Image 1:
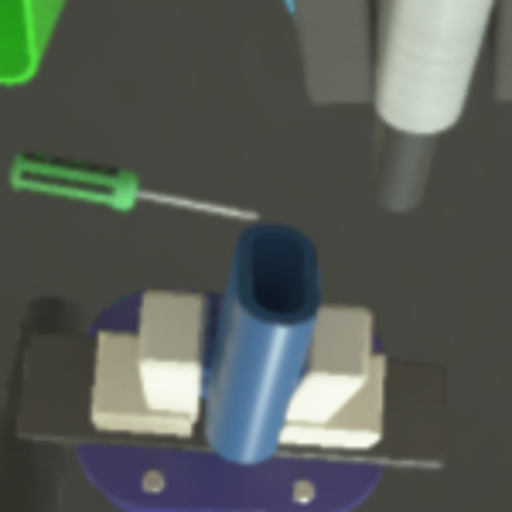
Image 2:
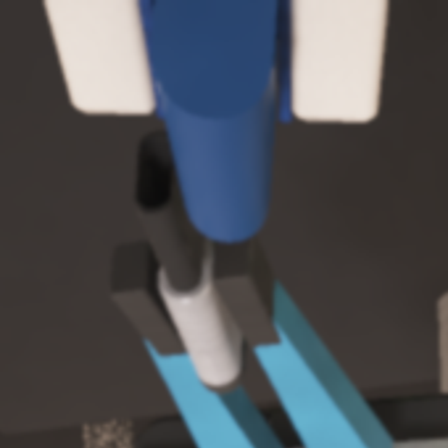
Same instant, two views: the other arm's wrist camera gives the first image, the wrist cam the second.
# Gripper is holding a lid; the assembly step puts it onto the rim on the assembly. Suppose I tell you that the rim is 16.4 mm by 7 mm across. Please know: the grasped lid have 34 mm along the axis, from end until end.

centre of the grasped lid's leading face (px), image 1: [278, 271]
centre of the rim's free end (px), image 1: [397, 162]
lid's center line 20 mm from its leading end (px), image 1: [255, 358]
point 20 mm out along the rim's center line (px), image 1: [383, 231]
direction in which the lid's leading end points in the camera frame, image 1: [0.29, -0.60, -0.75]
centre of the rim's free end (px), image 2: [155, 171]
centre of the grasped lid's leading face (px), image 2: [229, 164]
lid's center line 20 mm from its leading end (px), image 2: [222, 83]
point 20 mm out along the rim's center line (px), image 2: [115, 61]
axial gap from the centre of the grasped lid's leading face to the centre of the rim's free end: 0.0133 m
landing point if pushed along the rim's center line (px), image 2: [245, 228]
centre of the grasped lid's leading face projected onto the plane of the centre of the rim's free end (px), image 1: [279, 226]
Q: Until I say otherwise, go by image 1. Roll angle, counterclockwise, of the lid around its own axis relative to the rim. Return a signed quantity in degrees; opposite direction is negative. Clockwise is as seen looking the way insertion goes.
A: -2.7
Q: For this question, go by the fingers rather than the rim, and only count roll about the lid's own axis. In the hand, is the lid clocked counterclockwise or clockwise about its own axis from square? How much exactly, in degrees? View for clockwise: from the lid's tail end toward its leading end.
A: 2.6 degrees clockwise
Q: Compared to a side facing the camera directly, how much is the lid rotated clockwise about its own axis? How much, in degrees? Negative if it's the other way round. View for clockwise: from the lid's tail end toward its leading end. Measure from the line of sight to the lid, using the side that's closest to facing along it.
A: 11.7
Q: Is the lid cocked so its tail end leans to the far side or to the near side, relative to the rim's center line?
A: near side
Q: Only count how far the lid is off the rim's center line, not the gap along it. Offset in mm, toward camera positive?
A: 12.9 mm
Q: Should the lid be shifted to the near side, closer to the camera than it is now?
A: No
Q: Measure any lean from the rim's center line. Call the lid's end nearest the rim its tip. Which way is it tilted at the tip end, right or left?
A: right
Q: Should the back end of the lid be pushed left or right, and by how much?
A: Right, 7.7°
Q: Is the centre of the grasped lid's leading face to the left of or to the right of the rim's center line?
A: left
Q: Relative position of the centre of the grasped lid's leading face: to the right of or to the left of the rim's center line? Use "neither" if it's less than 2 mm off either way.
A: left
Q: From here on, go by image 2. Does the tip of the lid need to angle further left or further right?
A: Further right
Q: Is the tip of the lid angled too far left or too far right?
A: Too far left
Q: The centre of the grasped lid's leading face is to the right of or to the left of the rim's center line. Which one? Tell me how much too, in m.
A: 0.0117 m right
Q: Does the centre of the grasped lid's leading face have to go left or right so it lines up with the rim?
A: left
